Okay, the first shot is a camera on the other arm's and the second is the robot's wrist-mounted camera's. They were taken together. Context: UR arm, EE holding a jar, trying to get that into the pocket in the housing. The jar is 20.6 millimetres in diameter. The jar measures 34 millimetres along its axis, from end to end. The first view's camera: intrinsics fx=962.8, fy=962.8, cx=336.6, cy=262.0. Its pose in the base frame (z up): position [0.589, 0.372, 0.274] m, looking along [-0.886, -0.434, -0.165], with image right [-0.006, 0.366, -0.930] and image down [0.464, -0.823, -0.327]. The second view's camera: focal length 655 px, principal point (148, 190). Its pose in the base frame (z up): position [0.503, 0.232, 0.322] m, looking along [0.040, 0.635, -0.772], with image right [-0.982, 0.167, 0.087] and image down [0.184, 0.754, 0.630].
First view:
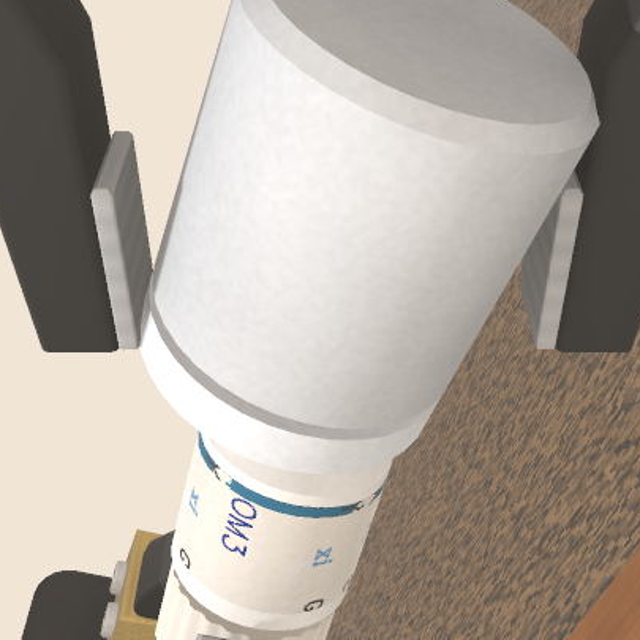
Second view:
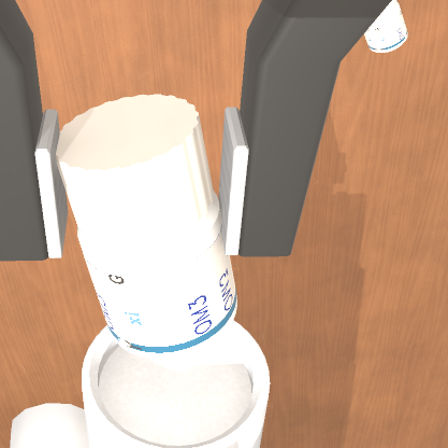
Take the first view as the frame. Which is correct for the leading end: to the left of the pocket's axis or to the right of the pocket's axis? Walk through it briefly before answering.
Leading end at (304, 415), pocket at (289, 353)
Gap along the axis ≈ 7.8 mm
Pushed straight in, it lands at (327, 364)
Its miss has a component of 39.8 px to the right
Scale that way ≈ 10.04 px/mm
Offset = 39.8 / 10.04 = 4.0 mm
Answer: right
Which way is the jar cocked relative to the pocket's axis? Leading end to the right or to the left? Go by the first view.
left
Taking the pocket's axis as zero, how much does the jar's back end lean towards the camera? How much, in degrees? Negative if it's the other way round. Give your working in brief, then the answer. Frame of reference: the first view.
Leading end at (304, 415)
30 mm back along its center line: (243, 620)
If it were straight, that would be at (229, 575)
The difference has a component of 38.3 px nearer to the camera
At about 7.26 px/mm, that's 38.3 / 7.26 = 5.3 mm
Its back end leans asin(5.3 / 30) = 10° that way, so its leading end points further from the camera
Answer: 10
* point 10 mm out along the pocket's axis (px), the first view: (260, 419)
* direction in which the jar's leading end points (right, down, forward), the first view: [0.25, -0.87, -0.42]
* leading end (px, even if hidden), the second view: (174, 317)
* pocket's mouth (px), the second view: (175, 369)
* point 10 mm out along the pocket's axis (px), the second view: (176, 327)
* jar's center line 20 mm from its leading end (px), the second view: (147, 216)
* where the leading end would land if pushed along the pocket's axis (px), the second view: (173, 349)
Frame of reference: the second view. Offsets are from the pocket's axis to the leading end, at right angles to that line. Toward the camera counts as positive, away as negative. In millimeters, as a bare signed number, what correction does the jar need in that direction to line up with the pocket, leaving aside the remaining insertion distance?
4.1
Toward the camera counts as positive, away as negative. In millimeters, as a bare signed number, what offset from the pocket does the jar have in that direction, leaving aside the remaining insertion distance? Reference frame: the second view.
-4.1
